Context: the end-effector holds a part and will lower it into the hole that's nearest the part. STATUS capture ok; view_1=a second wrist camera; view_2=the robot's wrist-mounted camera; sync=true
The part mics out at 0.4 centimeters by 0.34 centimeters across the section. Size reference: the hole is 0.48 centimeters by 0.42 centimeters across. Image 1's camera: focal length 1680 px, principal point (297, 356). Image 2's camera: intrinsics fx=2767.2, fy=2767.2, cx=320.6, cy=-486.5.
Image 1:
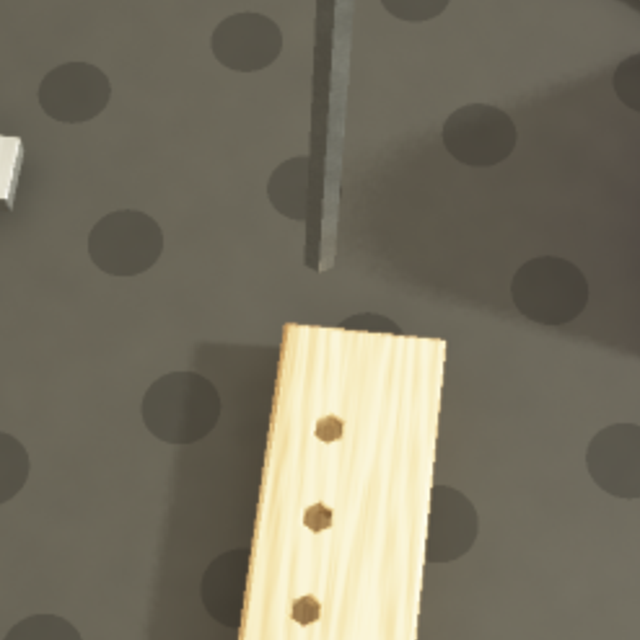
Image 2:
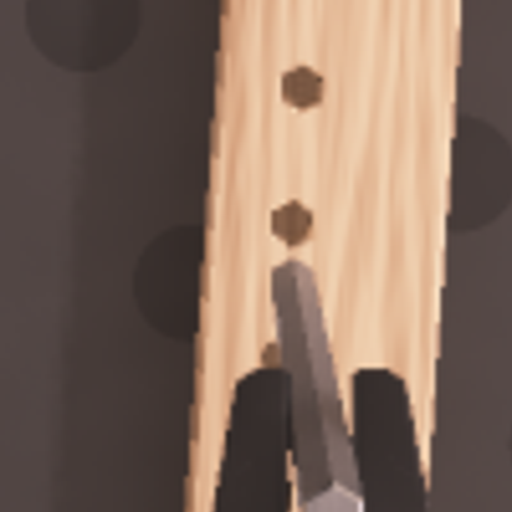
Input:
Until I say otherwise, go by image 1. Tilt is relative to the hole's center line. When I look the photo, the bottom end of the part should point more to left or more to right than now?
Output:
right
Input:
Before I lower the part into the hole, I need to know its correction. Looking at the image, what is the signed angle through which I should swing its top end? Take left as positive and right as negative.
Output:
2°
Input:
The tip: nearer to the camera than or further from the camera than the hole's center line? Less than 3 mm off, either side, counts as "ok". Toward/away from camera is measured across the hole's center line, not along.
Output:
nearer
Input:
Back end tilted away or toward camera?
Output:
away
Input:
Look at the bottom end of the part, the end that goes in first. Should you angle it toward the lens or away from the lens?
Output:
away
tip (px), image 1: (319, 259)
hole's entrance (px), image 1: (328, 428)
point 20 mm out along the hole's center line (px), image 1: (327, 375)
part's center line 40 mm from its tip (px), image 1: (332, 38)
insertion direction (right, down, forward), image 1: [0.02, 0.41, 0.91]
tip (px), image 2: (292, 281)
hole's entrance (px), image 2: (301, 88)
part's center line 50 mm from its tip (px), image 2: (316, 420)
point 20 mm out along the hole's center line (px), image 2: (300, 125)
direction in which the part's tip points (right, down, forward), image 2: [-0.04, 0.10, 0.99]
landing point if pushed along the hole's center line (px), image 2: (295, 130)
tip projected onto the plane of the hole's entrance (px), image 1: (323, 455)
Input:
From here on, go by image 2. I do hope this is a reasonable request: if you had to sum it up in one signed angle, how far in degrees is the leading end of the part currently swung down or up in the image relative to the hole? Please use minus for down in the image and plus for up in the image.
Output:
-4°
